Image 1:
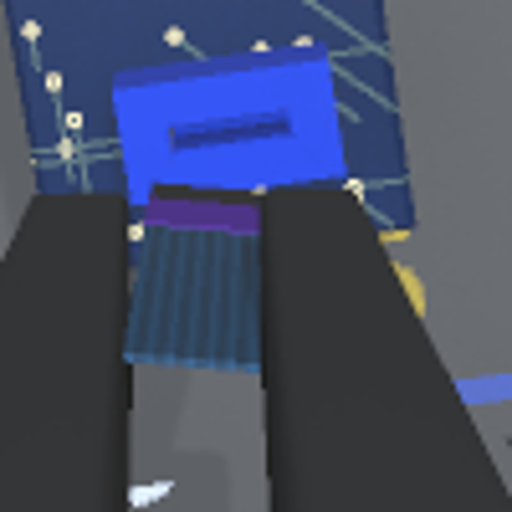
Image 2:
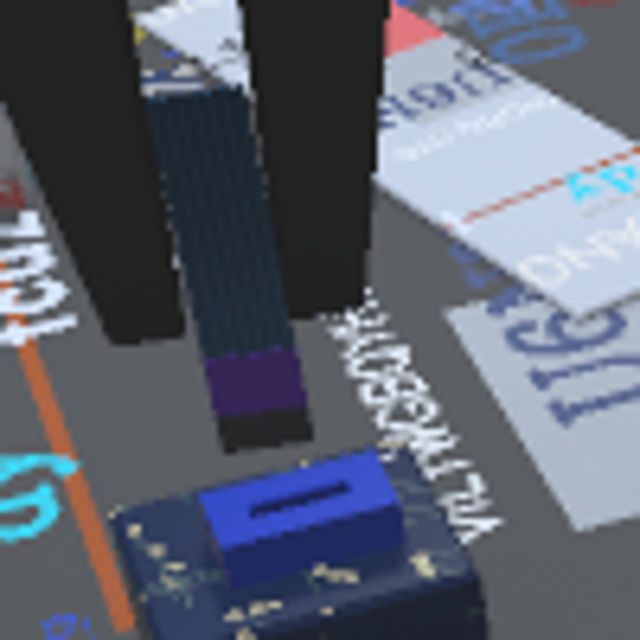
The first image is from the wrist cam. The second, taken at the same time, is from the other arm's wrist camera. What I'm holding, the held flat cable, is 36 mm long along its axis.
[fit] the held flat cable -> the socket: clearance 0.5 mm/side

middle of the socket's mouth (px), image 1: [229, 132]
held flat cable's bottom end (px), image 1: [206, 193]
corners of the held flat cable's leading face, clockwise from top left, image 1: [151, 182], [262, 191], [261, 204], [150, 194]
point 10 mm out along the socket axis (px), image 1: [228, 175]
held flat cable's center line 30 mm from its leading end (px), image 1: [194, 330]
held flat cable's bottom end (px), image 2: [269, 445]
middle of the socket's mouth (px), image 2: [298, 498]
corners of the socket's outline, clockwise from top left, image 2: [248, 506], [344, 481], [349, 491], [252, 516]
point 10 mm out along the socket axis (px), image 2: [281, 411]
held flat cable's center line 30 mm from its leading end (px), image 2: [207, 152]
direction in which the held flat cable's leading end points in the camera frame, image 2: [0.11, 0.80, 0.59]
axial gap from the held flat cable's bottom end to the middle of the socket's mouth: 8 mm
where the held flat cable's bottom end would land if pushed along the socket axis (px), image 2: [282, 514]
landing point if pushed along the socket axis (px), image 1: [207, 158]
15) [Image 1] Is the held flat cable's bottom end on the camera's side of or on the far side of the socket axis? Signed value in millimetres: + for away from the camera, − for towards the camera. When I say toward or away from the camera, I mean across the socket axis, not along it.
2
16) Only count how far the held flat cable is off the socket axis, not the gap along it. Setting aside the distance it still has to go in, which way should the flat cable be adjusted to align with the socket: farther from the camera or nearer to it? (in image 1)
Nearer
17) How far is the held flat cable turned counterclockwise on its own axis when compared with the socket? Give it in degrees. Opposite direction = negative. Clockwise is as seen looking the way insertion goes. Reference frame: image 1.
-13.3
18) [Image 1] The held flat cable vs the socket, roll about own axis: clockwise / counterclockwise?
clockwise
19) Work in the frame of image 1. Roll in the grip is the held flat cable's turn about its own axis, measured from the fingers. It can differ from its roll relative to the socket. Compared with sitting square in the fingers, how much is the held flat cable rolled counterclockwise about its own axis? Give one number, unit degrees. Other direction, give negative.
-5.2
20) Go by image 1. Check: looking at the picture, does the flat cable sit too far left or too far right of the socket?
Too far left
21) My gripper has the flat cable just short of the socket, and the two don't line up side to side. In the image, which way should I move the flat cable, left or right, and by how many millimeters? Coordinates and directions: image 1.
Right, 2 mm
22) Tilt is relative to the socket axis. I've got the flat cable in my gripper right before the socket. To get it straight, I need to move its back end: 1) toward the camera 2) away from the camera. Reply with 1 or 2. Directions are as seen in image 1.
2
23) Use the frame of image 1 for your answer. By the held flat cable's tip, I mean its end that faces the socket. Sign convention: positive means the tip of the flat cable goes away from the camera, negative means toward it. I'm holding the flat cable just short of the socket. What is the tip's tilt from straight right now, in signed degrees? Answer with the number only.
3.5
